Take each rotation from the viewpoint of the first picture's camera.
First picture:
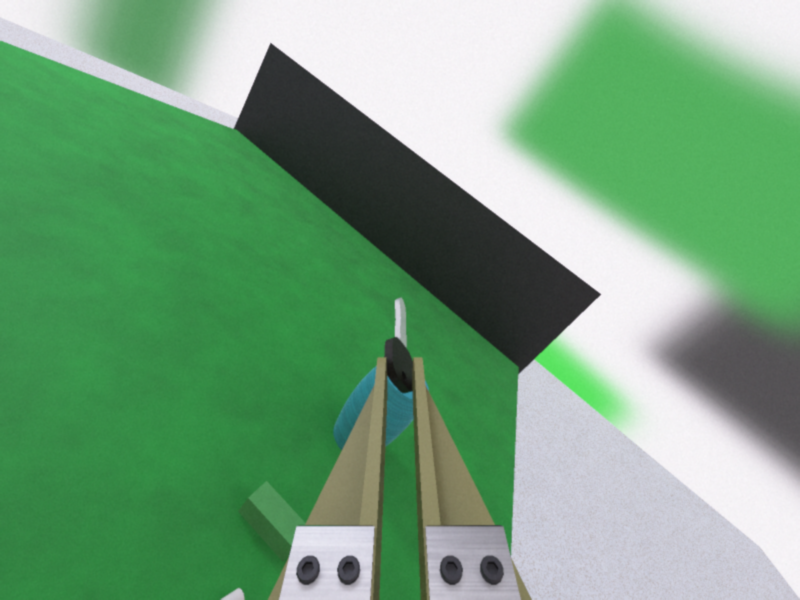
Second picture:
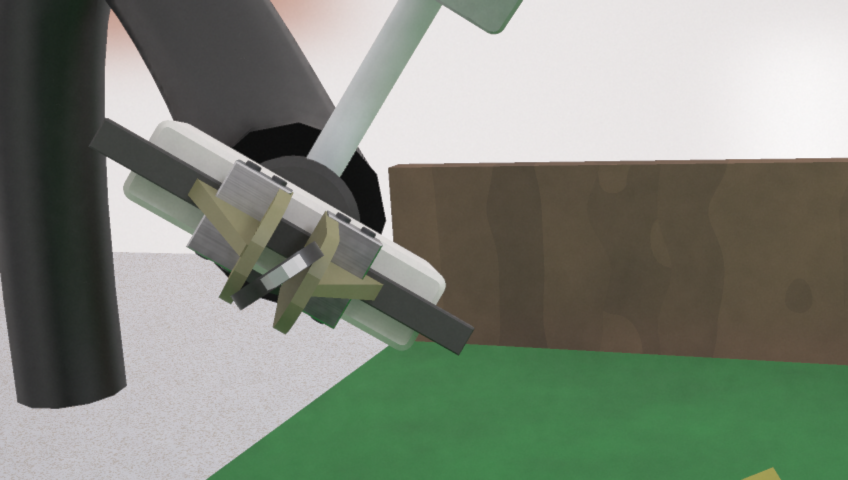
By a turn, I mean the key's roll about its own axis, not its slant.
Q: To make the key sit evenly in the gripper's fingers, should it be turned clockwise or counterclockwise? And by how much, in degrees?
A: 27° clockwise
